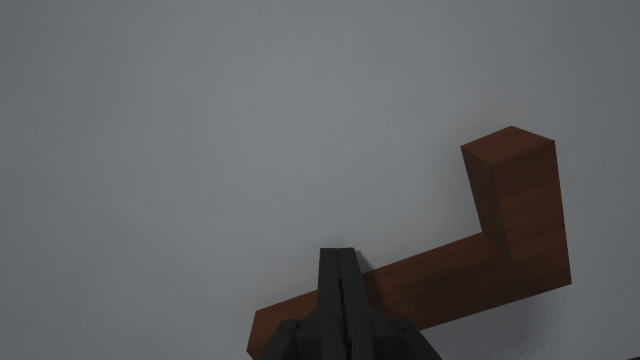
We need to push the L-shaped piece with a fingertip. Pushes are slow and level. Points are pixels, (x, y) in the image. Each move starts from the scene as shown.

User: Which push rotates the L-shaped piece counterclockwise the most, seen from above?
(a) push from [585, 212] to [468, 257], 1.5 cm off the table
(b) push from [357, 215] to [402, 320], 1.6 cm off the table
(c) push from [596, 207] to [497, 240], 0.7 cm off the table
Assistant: (b)

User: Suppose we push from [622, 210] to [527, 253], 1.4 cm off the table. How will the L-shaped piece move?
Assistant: It slides along with almost no turn.

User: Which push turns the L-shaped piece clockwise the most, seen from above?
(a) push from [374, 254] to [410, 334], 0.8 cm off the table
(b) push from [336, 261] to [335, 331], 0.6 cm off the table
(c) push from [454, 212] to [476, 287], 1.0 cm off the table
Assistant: (c)

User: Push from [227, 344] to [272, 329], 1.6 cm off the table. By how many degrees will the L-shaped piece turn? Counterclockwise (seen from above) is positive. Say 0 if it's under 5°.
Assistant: 0

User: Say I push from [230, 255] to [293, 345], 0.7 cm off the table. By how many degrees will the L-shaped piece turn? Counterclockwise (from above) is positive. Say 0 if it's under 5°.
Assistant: 19

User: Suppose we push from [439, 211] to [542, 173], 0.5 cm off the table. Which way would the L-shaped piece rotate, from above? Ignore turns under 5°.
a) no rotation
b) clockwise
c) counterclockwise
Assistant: b

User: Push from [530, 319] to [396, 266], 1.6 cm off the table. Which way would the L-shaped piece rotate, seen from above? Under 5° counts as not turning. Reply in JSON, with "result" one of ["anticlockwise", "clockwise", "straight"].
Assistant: {"result": "anticlockwise"}
